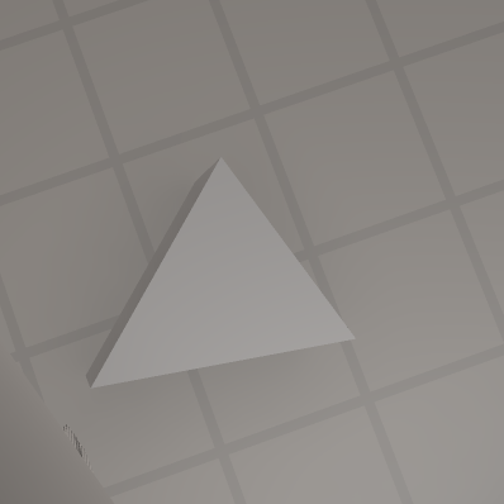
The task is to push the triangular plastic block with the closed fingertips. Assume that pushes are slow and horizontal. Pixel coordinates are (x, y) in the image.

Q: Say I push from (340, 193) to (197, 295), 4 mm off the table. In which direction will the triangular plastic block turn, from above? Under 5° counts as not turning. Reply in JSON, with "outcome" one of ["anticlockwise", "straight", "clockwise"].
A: {"outcome": "straight"}
